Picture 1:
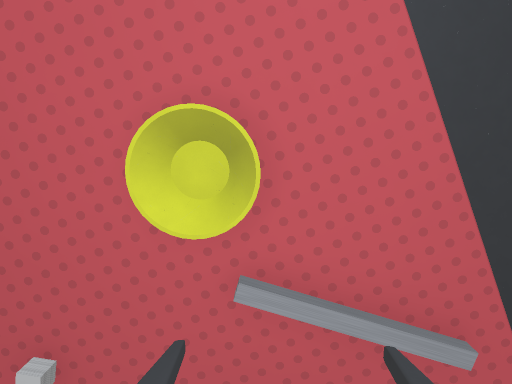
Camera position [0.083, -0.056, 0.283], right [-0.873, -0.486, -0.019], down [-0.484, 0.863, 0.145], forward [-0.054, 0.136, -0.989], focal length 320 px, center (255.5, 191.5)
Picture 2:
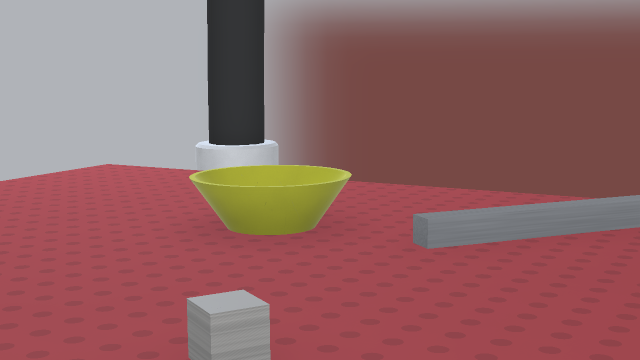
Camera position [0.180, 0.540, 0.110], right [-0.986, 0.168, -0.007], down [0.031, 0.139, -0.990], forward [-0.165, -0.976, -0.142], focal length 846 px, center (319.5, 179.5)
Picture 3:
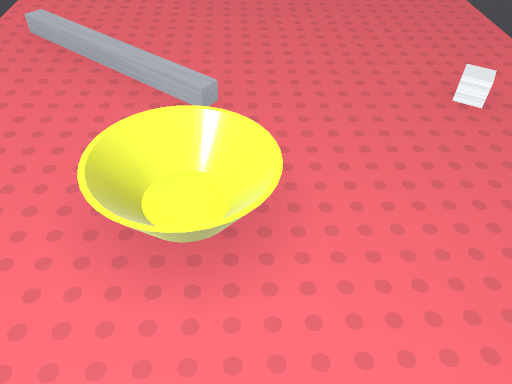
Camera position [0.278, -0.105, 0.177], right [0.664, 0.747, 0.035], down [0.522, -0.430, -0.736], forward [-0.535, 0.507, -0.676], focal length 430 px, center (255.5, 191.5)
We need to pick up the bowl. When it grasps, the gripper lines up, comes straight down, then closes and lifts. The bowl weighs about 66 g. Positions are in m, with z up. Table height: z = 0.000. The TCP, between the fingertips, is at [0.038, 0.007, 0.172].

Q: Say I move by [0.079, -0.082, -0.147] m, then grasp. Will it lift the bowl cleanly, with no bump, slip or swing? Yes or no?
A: No
